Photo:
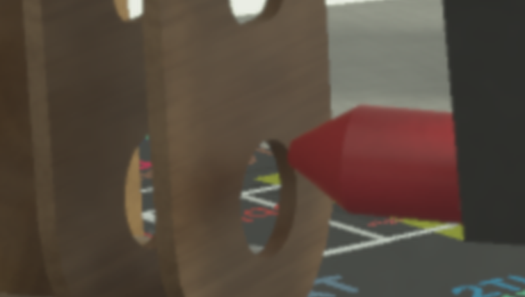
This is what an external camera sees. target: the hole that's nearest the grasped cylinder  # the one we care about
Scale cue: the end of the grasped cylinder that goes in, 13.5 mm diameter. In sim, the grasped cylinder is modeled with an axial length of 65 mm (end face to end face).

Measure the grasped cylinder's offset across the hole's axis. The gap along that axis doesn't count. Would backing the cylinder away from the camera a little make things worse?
No

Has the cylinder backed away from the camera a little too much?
No

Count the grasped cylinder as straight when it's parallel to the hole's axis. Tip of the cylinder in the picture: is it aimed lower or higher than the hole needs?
higher

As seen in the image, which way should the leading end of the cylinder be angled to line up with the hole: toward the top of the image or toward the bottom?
bottom

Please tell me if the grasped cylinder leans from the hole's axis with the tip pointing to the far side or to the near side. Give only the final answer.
Near side

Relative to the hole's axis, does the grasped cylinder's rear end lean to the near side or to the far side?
Far side

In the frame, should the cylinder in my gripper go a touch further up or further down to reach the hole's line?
down
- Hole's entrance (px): (269, 199)
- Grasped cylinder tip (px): (291, 152)
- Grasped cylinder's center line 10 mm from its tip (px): (371, 160)
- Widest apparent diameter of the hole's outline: 119 px
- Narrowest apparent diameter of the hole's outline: 55 px
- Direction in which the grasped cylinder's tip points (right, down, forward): [-0.90, -0.11, 0.42]
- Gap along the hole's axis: 3.4 mm
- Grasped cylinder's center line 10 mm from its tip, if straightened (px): (366, 157)
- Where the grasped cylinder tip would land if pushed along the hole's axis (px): (267, 151)
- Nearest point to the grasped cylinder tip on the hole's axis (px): (294, 200)
